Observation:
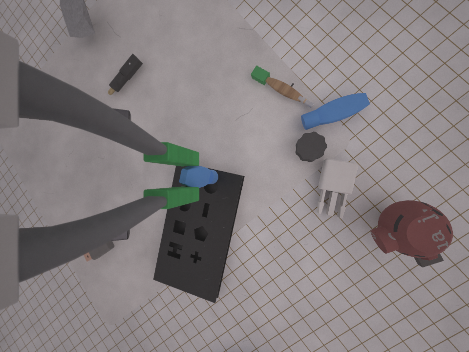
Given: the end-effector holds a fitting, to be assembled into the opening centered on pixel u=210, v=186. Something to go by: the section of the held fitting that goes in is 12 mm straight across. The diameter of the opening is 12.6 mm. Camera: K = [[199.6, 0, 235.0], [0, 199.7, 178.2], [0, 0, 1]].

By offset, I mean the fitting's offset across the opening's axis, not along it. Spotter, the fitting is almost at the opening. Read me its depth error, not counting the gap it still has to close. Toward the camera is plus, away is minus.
+1.6 mm
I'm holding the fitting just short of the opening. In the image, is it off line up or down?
up
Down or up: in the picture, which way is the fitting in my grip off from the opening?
up
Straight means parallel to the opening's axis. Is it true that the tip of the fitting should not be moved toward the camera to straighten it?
Yes
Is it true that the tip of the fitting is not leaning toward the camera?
No
